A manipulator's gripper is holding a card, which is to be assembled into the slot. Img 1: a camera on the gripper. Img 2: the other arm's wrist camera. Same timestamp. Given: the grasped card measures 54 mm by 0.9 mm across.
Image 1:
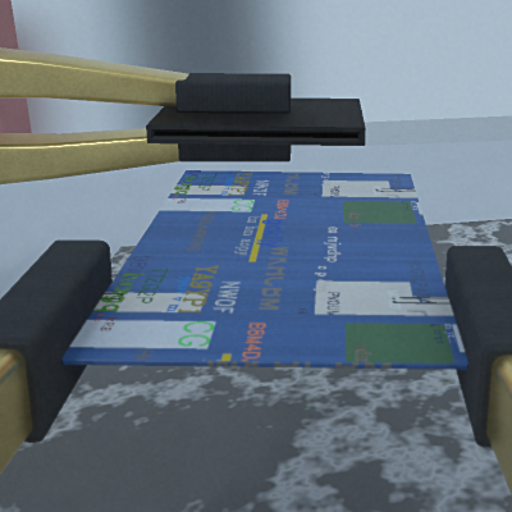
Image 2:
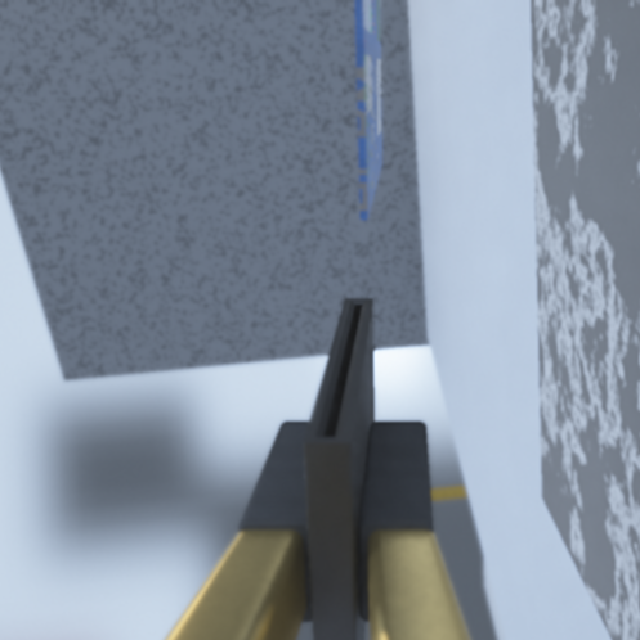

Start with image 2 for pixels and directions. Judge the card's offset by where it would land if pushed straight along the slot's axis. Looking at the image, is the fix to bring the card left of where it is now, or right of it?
The fix is to bring it left.
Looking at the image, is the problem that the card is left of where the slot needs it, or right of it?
It's right of it.
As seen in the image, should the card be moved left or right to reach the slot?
Left
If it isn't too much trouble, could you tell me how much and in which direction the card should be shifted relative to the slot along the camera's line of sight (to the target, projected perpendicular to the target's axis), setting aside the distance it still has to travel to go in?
12 mm toward the camera
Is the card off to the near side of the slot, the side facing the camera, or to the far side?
far
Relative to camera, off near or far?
Far
